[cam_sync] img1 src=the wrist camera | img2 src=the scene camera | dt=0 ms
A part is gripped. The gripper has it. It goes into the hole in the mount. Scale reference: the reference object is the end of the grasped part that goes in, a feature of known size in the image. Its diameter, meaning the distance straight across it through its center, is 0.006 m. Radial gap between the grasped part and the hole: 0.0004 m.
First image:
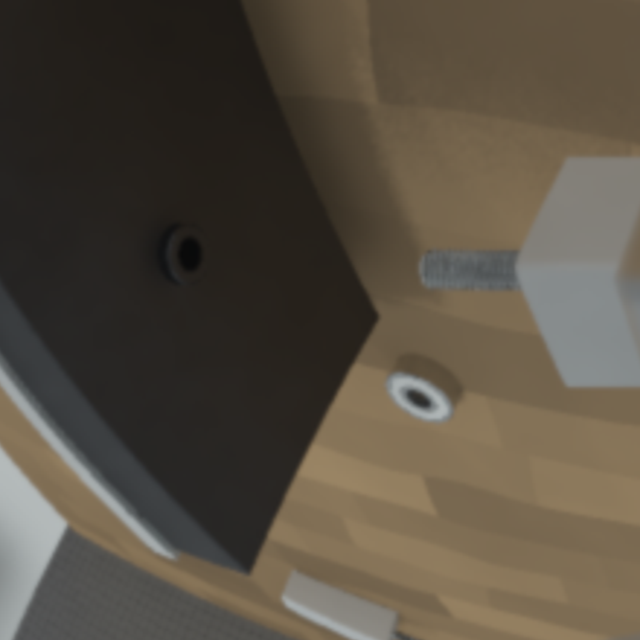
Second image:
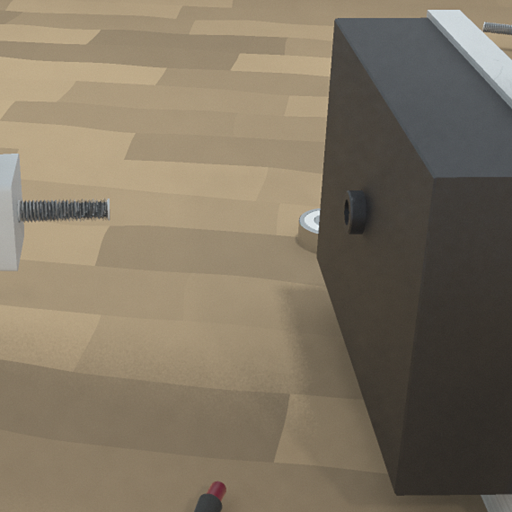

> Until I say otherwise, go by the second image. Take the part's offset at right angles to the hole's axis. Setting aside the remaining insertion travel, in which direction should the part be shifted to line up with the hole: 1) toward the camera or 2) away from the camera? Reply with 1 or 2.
2

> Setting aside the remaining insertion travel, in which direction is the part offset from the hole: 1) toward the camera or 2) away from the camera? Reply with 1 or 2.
1

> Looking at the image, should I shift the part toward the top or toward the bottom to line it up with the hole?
Shift it toward the bottom of the image.

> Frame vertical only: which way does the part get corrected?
Toward the bottom

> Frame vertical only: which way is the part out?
Toward the top
